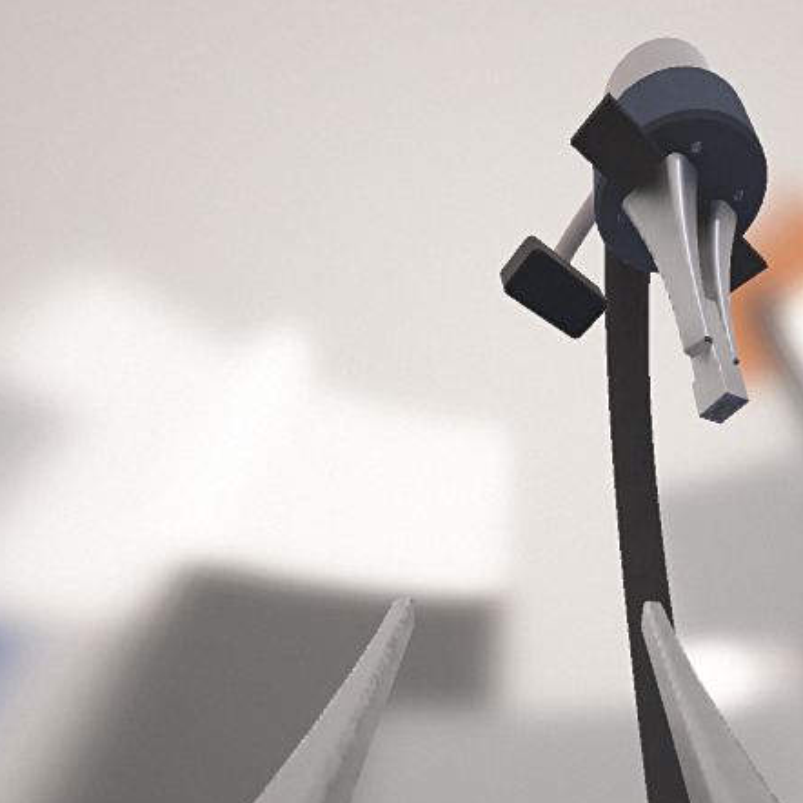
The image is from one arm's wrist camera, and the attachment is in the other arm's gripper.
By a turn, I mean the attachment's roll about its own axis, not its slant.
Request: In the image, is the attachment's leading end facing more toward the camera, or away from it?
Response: toward

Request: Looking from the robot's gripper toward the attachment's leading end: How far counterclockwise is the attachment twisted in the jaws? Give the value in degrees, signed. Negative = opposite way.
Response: -16

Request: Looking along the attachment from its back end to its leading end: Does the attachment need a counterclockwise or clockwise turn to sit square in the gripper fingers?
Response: counterclockwise
